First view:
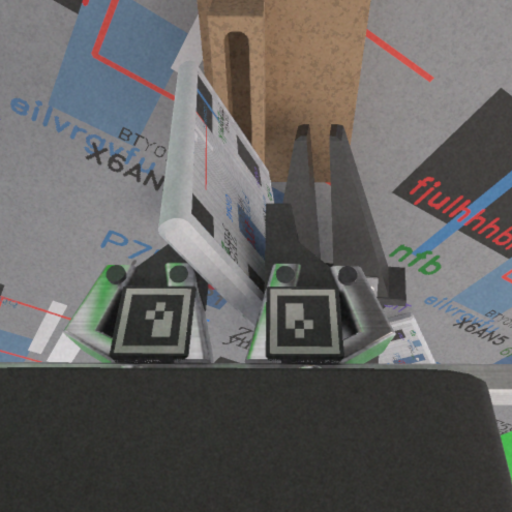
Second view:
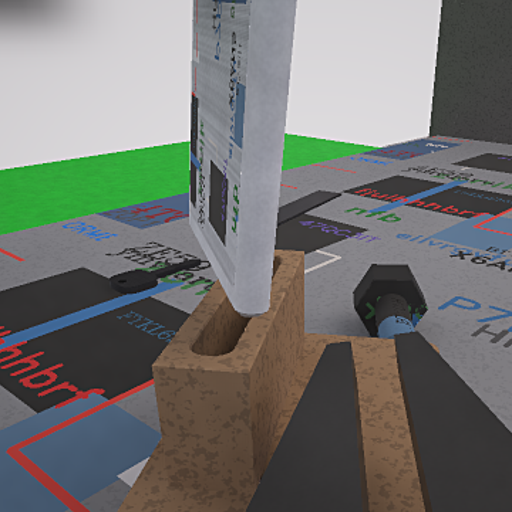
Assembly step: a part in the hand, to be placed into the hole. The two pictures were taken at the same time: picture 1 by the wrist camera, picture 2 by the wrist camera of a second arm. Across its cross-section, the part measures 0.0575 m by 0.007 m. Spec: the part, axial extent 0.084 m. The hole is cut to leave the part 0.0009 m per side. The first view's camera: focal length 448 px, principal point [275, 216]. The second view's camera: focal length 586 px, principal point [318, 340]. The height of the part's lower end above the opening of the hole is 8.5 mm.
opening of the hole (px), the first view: [239, 108]
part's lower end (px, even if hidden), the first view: [227, 124]
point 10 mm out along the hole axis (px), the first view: [238, 121]
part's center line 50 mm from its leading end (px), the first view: [233, 208]
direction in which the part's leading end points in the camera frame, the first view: [-0.11, -0.65, 0.75]
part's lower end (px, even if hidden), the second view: [222, 264]
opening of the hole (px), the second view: [243, 295]
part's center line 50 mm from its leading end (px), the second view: [233, 24]
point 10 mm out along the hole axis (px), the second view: [241, 256]
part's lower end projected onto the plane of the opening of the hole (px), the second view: [225, 298]
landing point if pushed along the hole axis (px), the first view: [229, 113]
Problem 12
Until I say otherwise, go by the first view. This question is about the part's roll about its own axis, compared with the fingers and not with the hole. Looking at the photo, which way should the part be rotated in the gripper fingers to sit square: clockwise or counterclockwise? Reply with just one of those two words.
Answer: clockwise
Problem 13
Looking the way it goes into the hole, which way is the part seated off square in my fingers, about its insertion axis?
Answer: Counterclockwise
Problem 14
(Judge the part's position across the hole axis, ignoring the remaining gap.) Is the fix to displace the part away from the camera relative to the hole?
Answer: No
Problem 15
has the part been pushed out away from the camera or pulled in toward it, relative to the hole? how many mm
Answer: pushed out away from the camera, 3 mm
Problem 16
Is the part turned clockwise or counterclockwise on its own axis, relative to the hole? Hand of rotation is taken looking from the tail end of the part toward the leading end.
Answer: counterclockwise
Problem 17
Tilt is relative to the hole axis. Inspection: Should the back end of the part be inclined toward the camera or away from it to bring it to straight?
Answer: The back end should be inclined 2° away from the camera.
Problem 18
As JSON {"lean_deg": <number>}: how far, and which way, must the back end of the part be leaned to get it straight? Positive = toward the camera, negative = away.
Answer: {"lean_deg": -2}
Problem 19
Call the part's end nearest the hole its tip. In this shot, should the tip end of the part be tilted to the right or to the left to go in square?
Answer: It should be tilted to the right.
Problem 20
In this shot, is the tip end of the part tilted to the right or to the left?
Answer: It's tilted to the left.
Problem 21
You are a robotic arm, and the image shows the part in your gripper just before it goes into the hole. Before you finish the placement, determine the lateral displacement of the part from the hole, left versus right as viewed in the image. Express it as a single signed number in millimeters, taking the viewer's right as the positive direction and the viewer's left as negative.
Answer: -4 mm
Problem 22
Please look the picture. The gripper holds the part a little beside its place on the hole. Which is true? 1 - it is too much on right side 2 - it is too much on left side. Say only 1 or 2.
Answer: 2
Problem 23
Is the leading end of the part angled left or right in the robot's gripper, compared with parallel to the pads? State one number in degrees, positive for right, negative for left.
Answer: -6
